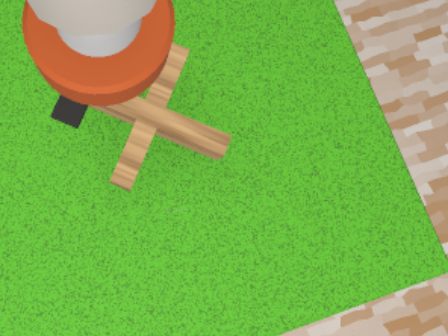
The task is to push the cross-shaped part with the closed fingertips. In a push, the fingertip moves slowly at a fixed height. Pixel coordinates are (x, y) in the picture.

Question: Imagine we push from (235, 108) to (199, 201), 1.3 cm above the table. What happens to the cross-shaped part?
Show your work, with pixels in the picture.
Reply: In the picture, it goes mostly down.
The center of mass is at (149, 117).
The push's line passes right of the center of mass.
Pushing down, right of the center of mass, turns it clockwise.
Answer: It slides, and turns clockwise by about 40° (seen from above).
